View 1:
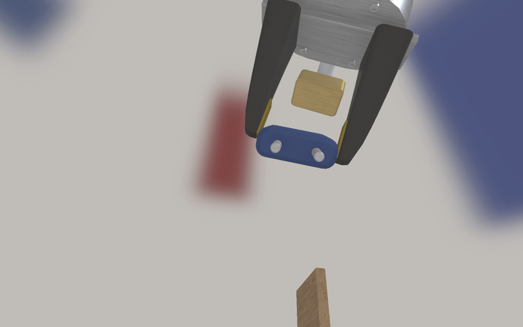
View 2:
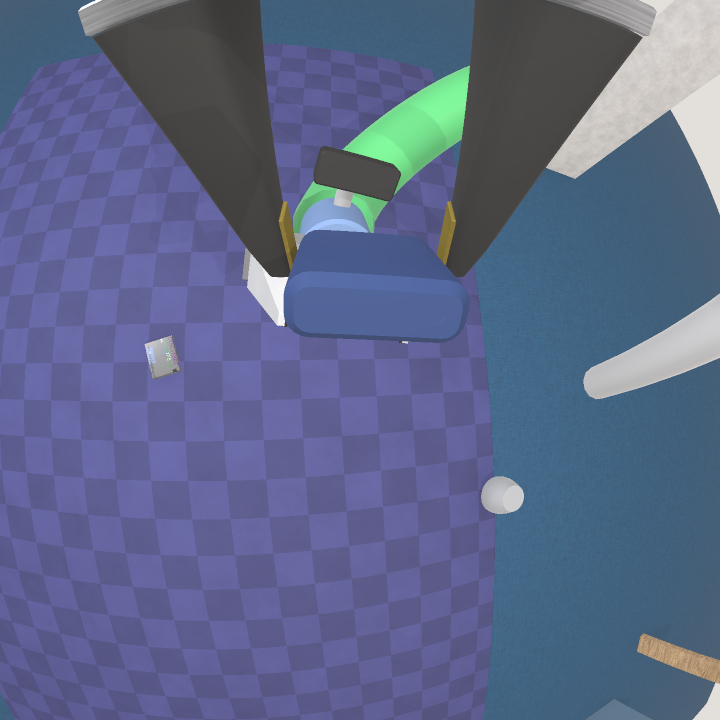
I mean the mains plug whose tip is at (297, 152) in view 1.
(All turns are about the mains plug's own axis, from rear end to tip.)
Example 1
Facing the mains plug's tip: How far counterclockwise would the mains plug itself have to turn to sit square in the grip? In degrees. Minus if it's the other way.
-5.3
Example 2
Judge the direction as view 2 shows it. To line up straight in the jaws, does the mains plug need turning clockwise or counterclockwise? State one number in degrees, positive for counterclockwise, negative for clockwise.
+5.3
